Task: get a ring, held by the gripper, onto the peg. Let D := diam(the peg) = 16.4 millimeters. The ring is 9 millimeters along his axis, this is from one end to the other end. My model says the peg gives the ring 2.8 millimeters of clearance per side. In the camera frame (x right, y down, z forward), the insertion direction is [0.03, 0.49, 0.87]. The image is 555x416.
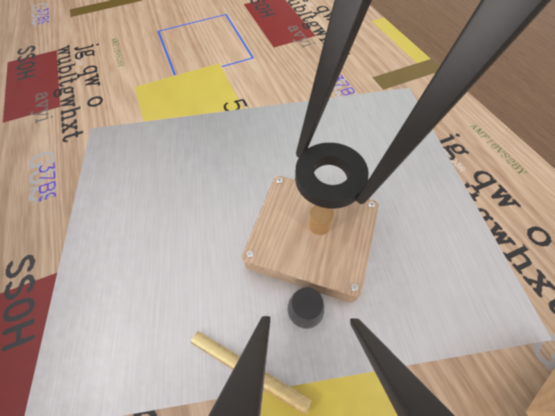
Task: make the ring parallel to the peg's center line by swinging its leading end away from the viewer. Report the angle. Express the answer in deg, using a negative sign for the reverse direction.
0

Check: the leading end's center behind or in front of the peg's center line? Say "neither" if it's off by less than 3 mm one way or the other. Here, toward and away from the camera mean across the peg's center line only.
Behind

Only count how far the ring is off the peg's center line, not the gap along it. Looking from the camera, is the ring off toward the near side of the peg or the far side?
Far side
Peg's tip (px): (322, 213)
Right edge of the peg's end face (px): (333, 216)
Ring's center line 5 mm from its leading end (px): (330, 174)
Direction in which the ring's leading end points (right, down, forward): [0.03, 0.49, 0.87]
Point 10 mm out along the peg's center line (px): (323, 206)
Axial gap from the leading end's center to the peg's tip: 21.2 mm
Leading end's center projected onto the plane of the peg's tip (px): (325, 195)
